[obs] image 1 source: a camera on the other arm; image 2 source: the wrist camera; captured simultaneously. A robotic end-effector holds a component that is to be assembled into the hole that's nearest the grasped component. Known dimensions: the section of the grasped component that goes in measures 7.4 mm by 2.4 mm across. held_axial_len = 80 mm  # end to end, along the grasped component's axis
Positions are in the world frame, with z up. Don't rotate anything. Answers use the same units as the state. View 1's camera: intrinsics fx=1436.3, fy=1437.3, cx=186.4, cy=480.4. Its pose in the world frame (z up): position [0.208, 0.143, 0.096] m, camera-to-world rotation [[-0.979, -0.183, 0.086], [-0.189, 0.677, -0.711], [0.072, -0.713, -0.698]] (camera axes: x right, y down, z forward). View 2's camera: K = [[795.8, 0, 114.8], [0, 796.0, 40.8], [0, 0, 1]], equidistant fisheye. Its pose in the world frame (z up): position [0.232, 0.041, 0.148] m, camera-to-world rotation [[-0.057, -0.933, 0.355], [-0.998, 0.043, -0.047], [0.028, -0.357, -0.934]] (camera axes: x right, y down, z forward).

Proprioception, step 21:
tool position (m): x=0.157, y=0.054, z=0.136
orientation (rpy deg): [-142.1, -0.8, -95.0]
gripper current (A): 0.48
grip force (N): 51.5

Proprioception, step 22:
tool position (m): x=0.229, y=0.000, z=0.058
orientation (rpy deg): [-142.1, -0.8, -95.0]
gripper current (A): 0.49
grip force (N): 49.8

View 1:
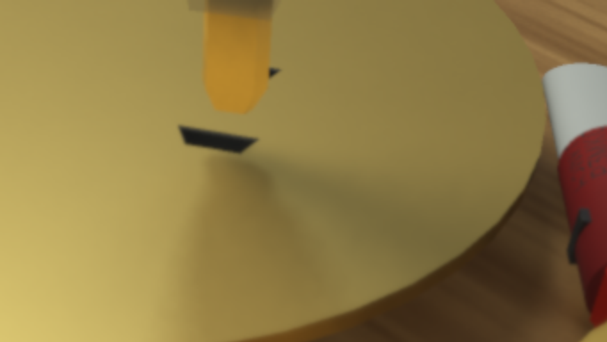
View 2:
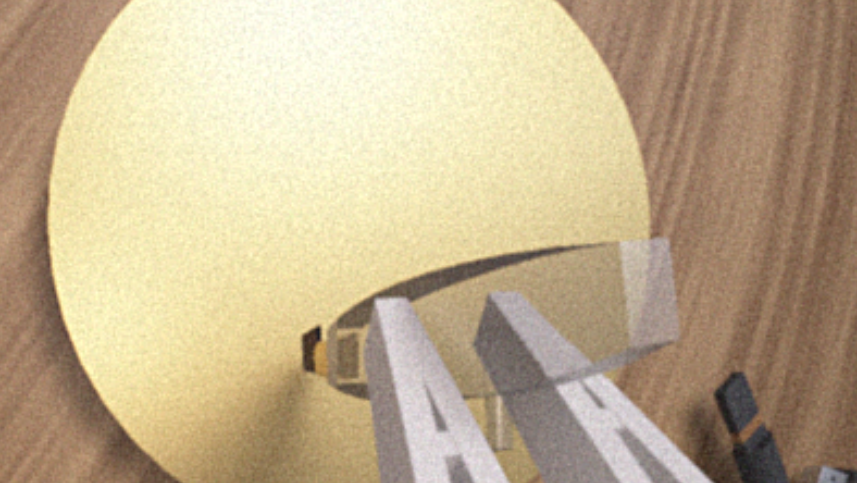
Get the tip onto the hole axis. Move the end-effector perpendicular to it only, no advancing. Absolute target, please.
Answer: x=0.230, y=0.000, z=0.058
